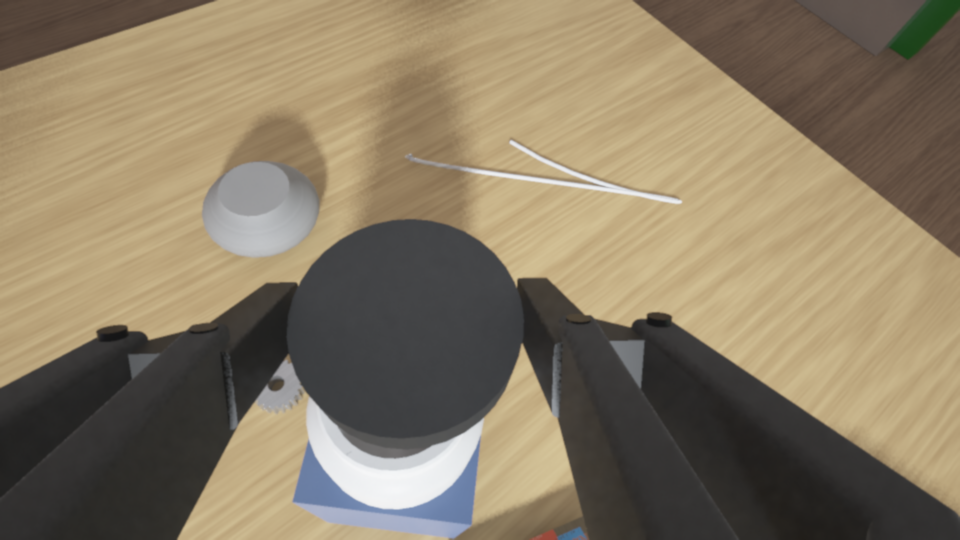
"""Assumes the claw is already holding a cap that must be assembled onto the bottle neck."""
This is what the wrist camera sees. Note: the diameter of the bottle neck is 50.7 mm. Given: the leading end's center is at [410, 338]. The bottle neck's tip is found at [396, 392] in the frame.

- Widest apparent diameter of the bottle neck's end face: 153 px
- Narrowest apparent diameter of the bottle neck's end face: 145 px
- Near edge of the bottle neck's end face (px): [399, 470]
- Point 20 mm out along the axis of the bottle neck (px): [394, 372]
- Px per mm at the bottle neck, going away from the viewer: 3.0
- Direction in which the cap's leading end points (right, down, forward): [-0.06, 0.46, 0.88]
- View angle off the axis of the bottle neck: 16°
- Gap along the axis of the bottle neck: 41.6 mm
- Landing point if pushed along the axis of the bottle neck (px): [410, 385]
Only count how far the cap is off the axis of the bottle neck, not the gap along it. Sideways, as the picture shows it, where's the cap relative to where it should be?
Too far right
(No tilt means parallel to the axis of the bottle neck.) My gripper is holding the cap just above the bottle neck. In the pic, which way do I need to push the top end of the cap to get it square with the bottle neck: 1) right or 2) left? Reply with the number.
1
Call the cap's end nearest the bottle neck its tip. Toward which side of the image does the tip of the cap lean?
Right
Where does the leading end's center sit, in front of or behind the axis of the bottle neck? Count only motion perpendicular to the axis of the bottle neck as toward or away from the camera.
Behind
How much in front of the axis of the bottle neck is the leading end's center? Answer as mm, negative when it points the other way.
-1.6
